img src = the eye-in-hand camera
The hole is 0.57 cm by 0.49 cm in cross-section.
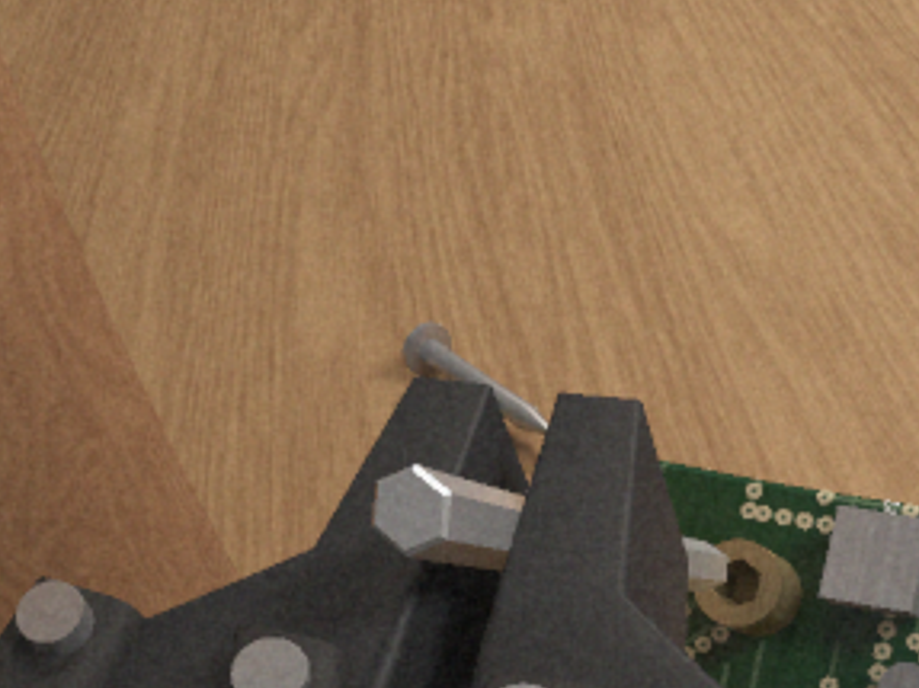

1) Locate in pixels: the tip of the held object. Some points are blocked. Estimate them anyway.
[705, 567]
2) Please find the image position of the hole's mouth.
[736, 582]
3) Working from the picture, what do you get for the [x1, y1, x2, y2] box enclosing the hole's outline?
[712, 558, 761, 606]
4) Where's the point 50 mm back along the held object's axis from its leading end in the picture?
[545, 539]
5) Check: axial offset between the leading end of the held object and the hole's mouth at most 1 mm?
No
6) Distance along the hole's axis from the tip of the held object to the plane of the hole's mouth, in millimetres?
9.3 mm
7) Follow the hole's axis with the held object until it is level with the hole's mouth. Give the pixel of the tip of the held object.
[736, 583]
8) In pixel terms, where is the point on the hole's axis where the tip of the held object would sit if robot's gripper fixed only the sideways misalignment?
[705, 566]
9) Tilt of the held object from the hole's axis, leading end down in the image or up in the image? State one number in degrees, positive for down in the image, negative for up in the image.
-4
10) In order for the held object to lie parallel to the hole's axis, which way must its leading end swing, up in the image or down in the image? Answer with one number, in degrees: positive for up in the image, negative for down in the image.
-4
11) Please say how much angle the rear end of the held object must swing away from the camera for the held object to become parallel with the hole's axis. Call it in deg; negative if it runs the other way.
11
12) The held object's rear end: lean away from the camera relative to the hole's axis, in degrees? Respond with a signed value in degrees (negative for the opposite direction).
-11
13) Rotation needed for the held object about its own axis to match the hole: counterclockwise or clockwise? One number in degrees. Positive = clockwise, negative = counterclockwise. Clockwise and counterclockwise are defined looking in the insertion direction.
8
